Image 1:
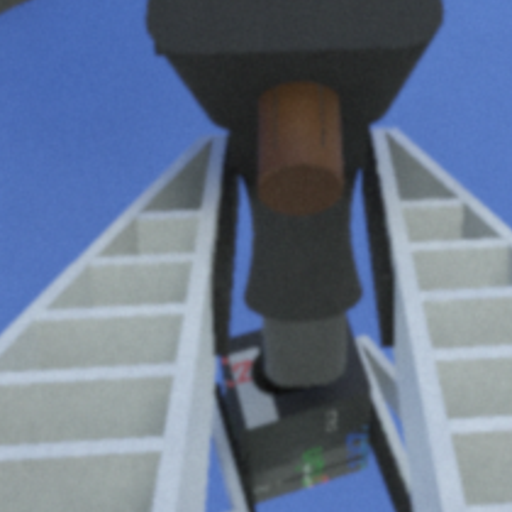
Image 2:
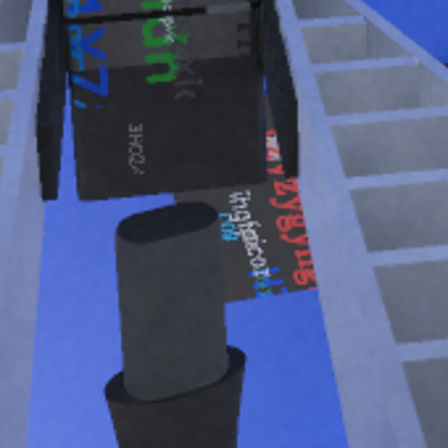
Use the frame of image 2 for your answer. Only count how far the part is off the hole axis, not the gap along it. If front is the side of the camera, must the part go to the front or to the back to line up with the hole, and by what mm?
To the back, 3.6 mm.
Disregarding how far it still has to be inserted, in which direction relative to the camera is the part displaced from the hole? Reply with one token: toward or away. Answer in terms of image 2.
toward
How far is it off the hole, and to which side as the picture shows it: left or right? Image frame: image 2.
0.8 mm to the left
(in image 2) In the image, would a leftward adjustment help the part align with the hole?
No
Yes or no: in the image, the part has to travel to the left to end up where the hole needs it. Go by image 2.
No
